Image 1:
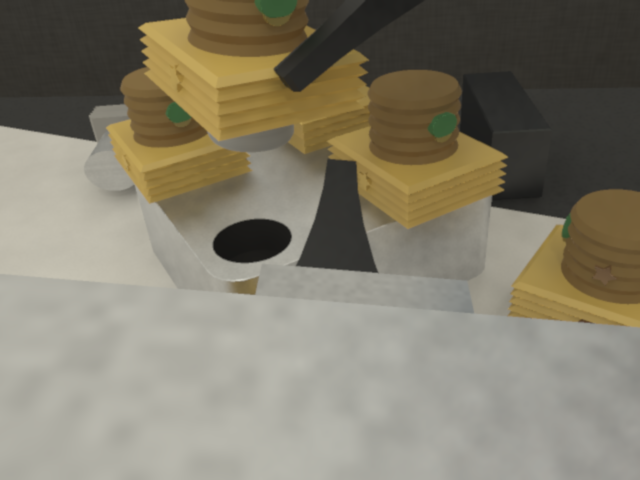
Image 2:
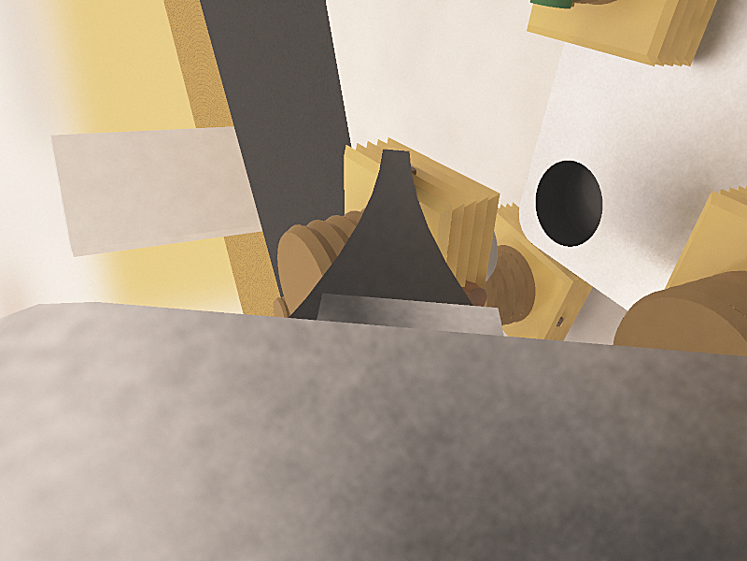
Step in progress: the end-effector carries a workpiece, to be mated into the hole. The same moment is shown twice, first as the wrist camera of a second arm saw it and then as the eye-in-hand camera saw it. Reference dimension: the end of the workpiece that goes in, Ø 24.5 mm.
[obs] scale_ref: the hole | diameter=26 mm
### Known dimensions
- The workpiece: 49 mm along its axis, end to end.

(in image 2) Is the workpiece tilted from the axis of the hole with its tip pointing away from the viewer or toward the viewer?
Away

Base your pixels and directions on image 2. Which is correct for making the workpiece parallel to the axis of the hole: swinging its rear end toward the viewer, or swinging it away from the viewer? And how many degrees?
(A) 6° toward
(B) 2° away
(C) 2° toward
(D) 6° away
B

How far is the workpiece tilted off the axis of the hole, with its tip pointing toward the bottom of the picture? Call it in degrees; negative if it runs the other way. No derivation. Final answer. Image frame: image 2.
-6

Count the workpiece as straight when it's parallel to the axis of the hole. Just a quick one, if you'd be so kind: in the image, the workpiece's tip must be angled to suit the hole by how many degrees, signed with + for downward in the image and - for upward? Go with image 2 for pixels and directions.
+6°

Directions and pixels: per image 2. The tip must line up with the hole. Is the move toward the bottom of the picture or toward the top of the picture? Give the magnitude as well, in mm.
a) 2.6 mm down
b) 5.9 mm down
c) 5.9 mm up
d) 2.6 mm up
c

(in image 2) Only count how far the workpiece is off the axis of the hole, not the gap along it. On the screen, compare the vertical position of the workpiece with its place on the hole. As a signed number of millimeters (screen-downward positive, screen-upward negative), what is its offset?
+5.9 mm
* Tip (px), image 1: x=251, y=133
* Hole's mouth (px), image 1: x=252, y=239
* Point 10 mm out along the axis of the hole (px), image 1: x=248, y=213
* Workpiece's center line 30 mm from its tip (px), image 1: x=247, y=26
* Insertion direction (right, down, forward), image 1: [0.07, 0.82, 0.57]
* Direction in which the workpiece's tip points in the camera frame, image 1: [-0.04, 0.81, 0.58]
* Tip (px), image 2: x=467, y=241
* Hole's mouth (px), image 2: x=566, y=204
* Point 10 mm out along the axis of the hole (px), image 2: x=542, y=207
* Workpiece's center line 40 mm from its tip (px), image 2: x=338, y=282
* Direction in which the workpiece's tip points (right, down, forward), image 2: [0.84, -0.27, 0.46]
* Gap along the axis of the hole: 38.3 mm
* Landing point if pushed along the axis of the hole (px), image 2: x=568, y=223
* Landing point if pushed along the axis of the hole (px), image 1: x=267, y=243
